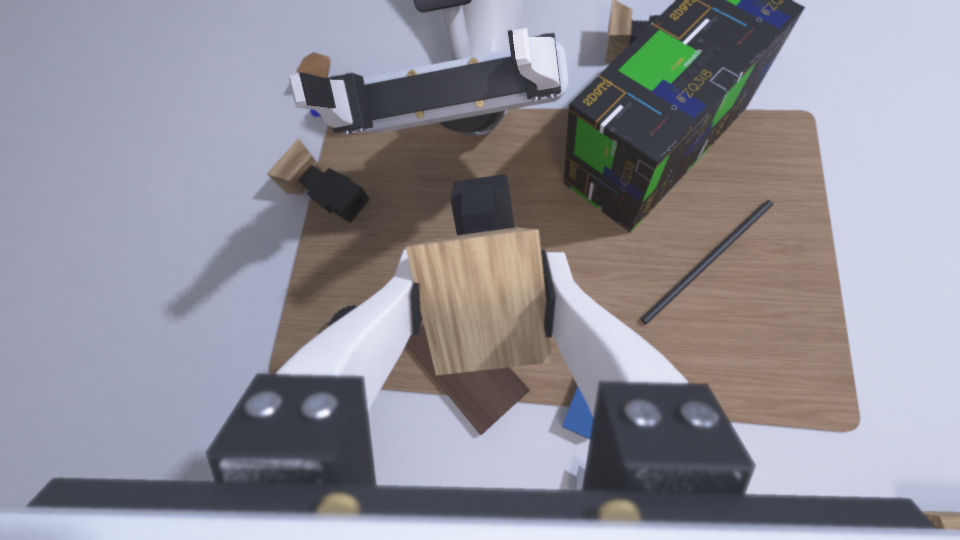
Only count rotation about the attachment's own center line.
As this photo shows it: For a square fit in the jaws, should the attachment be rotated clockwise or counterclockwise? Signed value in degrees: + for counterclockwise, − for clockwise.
-9.4

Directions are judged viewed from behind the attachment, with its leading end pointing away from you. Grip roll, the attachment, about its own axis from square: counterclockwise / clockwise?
Counterclockwise
